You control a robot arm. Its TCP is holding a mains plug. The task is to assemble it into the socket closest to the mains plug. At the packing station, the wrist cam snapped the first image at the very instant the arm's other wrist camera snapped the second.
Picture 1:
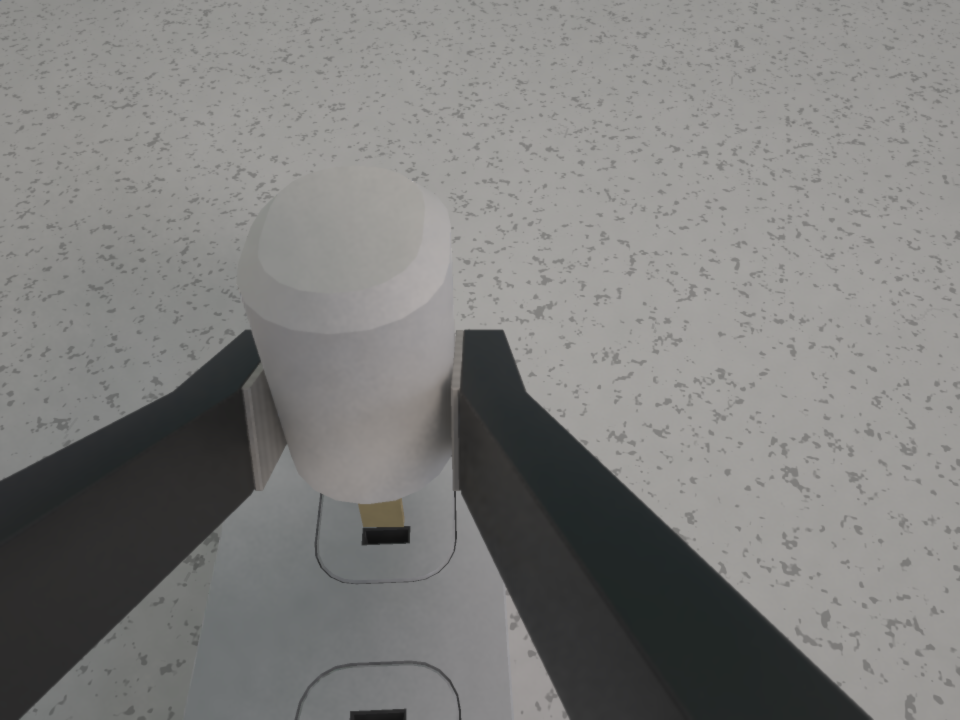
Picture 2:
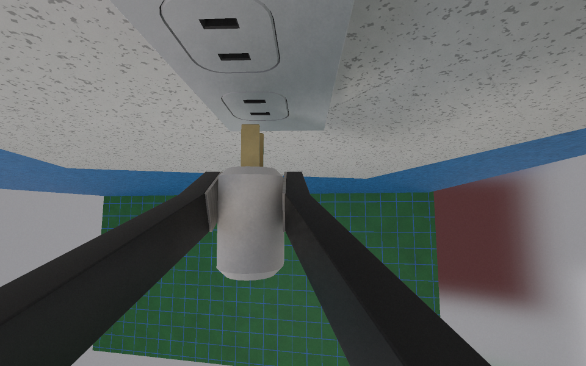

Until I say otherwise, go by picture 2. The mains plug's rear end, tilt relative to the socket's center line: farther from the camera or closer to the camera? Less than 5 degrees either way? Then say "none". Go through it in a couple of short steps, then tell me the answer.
Leading end at (253, 129)
50 mm back along its center line: (251, 264)
If it were straight, that would be at (250, 265)
The difference has a component of 1.0 px farther from the camera
At about 0.53 px/mm, that's 1.0 / 0.53 = 1.9 mm
Its rear end leans asin(1.9 / 50) = 2° that way, so its leading end points closer to the camera
Final answer: none
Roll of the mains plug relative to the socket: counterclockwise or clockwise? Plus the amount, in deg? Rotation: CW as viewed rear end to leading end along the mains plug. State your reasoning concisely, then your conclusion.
Across its leading end, its midline runs from (244, 129) to (261, 129)
Matched to the socket, that would run from (244, 129) to (261, 128)
So it's rolled about 2° clockwise
Final answer: 2 degrees clockwise
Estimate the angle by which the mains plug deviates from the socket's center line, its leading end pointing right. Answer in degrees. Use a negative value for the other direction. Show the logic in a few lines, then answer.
Leading end at (253, 129)
50 mm back along its center line: (251, 264)
If it were straight, that would be at (250, 265)
The difference has a component of 0.9 px right
At about 2.82 px/mm, that's 0.9 / 2.82 = 0.3 mm
Its rear end leans asin(0.3 / 50) = 0° that way
Final answer: 0
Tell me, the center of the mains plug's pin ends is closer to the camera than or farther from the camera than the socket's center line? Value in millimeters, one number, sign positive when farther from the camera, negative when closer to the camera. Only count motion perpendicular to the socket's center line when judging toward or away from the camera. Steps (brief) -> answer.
Picture 2: leading end at (253, 129), socket at (257, 108)
Picture 1: leading end at (387, 489), socket at (387, 502)
Let g be the gap along the axis, d the offset away from picture 2's camera, and s the offset to the right in picture 2
s ≈ -1.5 mm
In picture 2 it looks 7.7 mm out along the axis: 0.93 g + 0.36 d = 7.7
In picture 1 it looks 2.0 mm out along the axis: 0.51 g + 0.8 d + 0.32 s = 2.0
Solving: g = 9.4 mm, d = -2.9 mm
Final answer: -2.9
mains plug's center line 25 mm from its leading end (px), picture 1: (370, 387)
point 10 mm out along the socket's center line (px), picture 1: (381, 471)
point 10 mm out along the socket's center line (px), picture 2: (257, 133)
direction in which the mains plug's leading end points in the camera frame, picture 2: [0.00, -1.00, 0.07]
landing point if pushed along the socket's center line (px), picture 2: (253, 105)
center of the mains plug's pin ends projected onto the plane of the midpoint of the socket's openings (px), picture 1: (392, 517)
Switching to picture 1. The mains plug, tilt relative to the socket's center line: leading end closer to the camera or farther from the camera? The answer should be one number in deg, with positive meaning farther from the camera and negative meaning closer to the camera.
-2
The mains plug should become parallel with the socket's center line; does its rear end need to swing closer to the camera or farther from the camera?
closer
